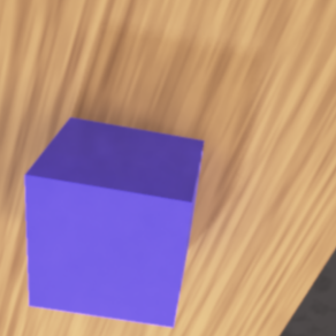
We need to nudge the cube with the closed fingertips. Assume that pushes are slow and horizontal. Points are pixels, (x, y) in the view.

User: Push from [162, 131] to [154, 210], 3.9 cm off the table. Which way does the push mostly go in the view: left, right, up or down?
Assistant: down

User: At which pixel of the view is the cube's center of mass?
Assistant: [120, 219]

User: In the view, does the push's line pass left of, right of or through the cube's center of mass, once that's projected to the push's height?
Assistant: Right of it

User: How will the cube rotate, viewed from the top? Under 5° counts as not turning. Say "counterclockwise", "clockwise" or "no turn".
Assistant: clockwise
